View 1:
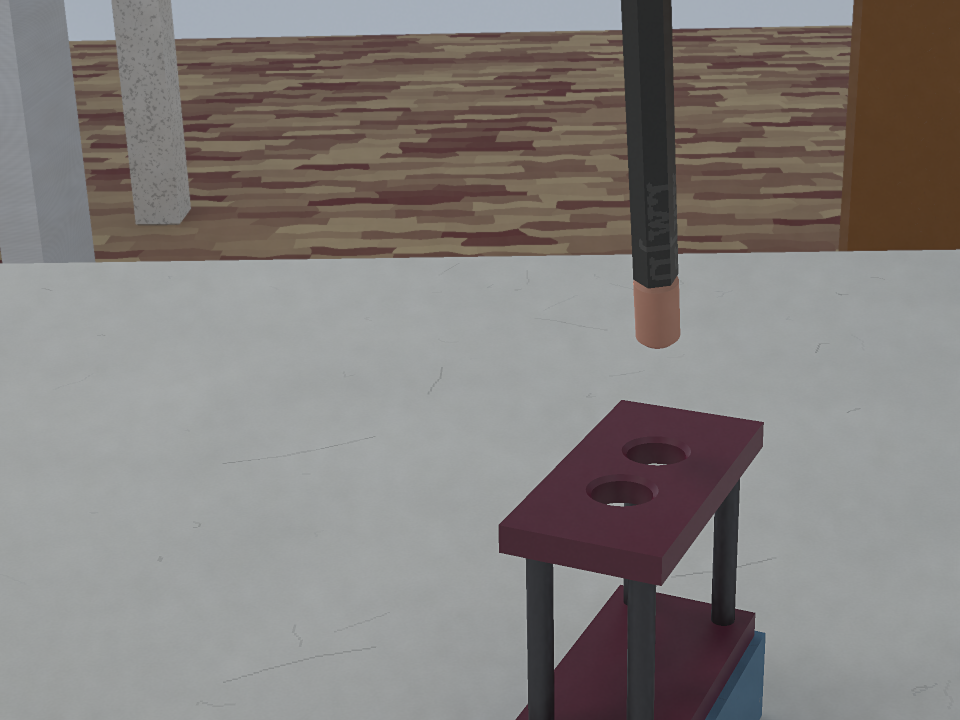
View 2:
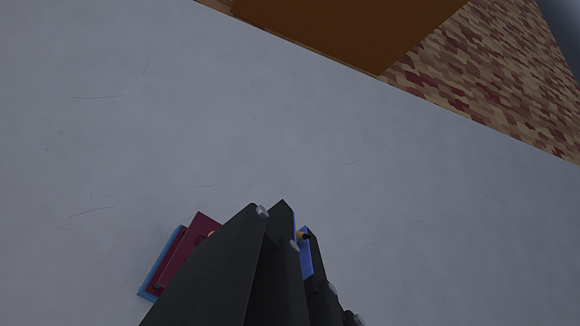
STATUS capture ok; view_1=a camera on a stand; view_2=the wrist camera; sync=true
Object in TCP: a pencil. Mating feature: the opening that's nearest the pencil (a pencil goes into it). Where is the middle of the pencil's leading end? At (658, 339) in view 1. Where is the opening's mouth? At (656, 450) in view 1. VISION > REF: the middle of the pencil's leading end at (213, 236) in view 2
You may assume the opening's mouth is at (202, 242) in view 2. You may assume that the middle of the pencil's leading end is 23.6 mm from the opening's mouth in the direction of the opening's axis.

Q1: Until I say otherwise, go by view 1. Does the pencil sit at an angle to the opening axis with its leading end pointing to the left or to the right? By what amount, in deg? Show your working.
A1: Leading end at (658, 339)
50 mm back along its center line: (649, 100)
If it were straight, that would be at (662, 77)
The difference has a component of 12.2 px to the left
At about 5.74 px/mm, that's 12.2 / 5.74 = 2.1 mm
Its rear end leans asin(2.1 / 50) = 2° that way, so its leading end points to the right
=> 2° right
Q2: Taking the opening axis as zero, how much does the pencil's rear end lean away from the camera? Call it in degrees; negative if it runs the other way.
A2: -14
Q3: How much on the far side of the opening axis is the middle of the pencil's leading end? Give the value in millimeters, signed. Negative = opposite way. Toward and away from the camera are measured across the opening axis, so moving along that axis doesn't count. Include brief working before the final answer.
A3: View 1: leading end at (658, 339), opening at (656, 450)
View 2: leading end at (213, 236), opening at (202, 242)
Let g be the gap along the axis, d the offset away from view 1's camera, and s the offset to the right in view 1
s ≈ 0.0 mm
In view 1 it looks 21.1 mm out along the axis: 0.91 g + 0.42 d = 21.1
In view 2 it looks 0.5 mm across the axis (down is positive): -0.73 d + 0.68 s = 0.5
Solving: g = 23.5 mm, d = -0.7 mm
=> -0.7
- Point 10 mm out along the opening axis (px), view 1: (657, 403)
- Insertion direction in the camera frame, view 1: [0.03, 0.93, 0.37]
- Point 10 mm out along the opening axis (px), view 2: (207, 240)
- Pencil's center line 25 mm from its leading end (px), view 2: (223, 236)
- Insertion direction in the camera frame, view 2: [-0.51, 0.39, 0.76]
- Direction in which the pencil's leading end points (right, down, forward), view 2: [-0.45, 0.18, 0.87]
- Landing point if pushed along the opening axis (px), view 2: (202, 243)
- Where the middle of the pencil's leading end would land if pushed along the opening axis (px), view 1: (656, 452)
